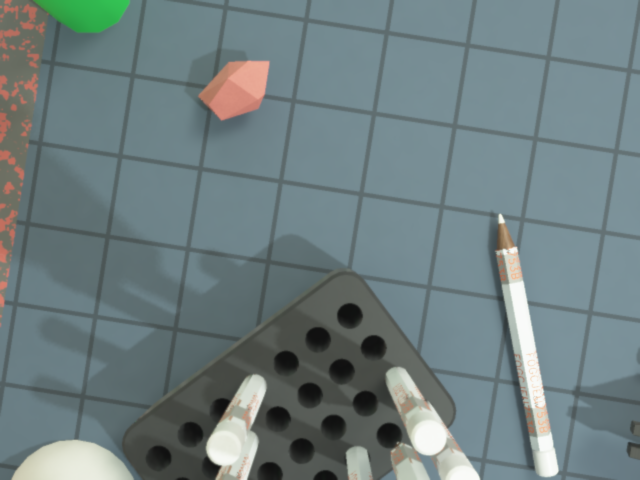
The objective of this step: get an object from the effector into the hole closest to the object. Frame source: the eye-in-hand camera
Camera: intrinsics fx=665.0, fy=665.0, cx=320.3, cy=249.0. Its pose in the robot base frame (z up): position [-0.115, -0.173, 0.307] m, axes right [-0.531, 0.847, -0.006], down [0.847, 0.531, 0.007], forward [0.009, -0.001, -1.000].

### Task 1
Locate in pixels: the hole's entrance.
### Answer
[389, 435]

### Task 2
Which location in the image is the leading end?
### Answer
[398, 443]

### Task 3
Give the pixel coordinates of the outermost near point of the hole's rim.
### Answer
[385, 423]

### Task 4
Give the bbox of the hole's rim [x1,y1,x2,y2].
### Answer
[376, 422, 402, 448]

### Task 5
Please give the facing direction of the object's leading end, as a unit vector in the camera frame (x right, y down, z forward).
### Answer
[0.00, 0.00, 1.00]

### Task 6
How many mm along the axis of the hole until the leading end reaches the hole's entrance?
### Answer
26.6 mm

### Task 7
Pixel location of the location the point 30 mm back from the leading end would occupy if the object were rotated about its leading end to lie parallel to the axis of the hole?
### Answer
[407, 469]

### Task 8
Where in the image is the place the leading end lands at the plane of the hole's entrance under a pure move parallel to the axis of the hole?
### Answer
[391, 425]

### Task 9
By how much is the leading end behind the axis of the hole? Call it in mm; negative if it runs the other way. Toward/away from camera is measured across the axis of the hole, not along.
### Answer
-3.9

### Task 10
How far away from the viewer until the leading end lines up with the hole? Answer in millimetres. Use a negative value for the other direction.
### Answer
+3.9

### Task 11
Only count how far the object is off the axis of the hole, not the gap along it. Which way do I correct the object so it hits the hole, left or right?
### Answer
left

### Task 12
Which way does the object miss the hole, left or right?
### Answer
right

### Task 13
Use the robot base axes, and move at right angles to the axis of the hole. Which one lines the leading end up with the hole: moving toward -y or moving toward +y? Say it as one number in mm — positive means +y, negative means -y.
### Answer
+1.5

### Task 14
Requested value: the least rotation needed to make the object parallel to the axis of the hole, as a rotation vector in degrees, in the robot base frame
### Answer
[0, 1, 0]

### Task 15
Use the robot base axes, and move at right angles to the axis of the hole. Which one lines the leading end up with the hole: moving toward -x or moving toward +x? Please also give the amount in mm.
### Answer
+x, 4.3 mm

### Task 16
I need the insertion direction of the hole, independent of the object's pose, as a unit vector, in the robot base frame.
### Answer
[0.00, 0.00, -1.00]

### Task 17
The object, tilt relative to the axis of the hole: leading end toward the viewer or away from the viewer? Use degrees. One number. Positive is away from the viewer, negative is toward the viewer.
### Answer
0
